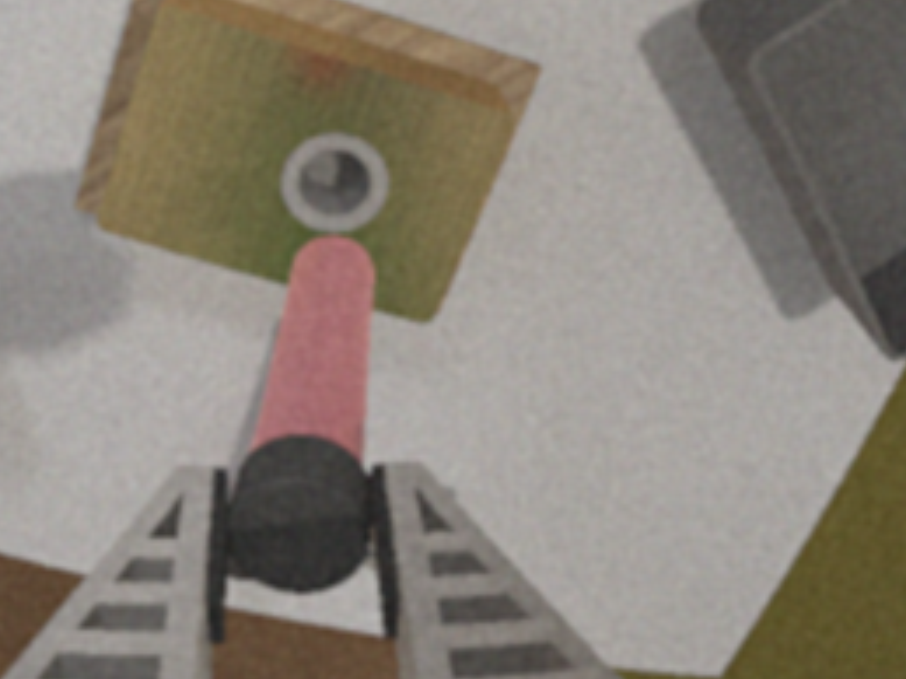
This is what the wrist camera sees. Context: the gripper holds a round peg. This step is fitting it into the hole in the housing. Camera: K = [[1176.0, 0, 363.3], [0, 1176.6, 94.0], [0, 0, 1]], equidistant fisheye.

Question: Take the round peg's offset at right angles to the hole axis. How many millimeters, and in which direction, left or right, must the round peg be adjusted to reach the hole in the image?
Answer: 1.4 mm, right

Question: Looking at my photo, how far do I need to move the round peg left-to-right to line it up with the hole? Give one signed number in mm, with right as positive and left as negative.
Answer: +1.4 mm

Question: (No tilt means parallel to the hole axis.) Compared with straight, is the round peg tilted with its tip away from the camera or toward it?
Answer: It's tilted with its tip away from the camera.

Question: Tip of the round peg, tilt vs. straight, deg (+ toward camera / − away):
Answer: -6.2°

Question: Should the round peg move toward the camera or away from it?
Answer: away

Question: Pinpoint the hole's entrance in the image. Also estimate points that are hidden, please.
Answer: (334, 184)

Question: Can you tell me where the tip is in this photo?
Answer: (333, 274)

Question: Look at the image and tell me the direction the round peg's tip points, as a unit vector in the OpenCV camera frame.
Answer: [0.03, -0.24, 0.97]

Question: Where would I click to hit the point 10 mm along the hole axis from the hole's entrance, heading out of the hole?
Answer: (335, 201)

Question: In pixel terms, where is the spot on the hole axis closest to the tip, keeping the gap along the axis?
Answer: (342, 312)

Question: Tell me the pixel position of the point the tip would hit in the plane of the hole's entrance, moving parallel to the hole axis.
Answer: (327, 152)
